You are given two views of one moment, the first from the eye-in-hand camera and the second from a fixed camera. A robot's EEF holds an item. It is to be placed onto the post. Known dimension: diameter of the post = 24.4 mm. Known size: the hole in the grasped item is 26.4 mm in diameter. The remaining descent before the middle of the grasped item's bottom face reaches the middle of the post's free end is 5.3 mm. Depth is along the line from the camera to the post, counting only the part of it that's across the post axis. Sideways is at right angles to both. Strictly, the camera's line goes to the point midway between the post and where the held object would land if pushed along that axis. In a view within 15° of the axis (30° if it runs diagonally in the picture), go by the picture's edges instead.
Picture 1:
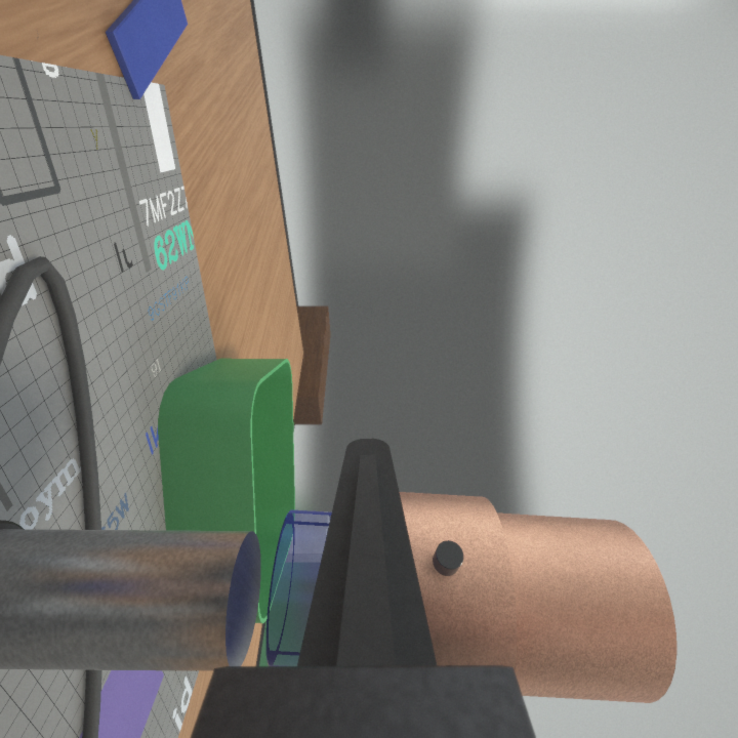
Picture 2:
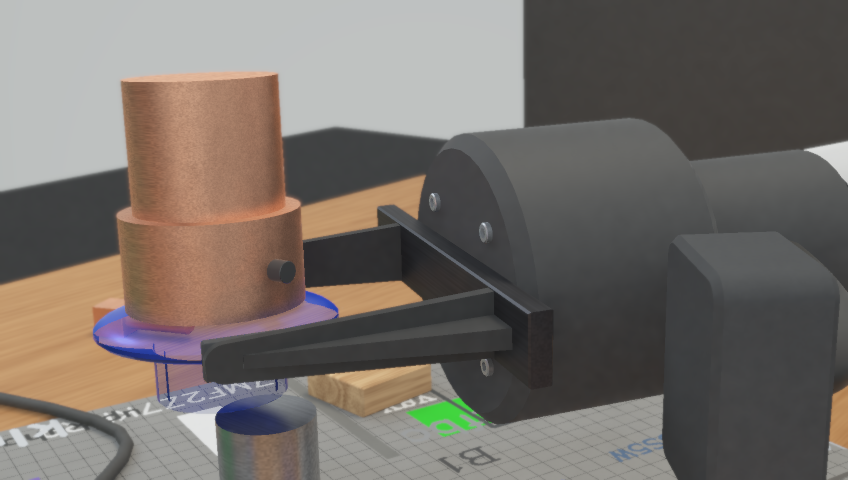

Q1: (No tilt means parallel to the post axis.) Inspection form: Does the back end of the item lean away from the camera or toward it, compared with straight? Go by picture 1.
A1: The back end leans 2° away from the camera.
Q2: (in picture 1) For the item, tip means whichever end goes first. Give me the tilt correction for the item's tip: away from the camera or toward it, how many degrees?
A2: Away from the camera, 2°
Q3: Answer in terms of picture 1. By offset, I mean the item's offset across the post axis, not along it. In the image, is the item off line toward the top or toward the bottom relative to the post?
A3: Toward the top
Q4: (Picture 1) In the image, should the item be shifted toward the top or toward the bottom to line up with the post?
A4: Toward the bottom
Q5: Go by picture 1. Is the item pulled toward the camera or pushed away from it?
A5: pushed
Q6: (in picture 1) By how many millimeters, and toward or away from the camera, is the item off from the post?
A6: 10 mm away from the camera.
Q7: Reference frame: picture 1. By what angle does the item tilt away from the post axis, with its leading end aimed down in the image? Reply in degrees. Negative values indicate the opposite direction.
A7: -3
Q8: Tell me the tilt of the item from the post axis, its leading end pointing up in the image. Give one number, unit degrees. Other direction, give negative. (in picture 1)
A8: 3
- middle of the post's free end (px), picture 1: (245, 596)
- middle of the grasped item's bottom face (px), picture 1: (282, 583)
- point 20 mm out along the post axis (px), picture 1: (346, 597)
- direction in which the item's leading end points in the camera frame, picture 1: [-1.00, -0.06, -0.01]
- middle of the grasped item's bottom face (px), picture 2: (223, 391)
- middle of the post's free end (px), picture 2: (266, 413)
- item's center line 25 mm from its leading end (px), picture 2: (215, 291)
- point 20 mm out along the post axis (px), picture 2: (260, 335)
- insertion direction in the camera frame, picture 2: [0.03, 0.97, 0.26]
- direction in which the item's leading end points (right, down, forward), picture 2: [0.03, 0.98, 0.20]
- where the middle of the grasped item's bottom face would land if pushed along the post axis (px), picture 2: (224, 411)
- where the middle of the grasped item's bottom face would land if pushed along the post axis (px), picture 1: (258, 583)
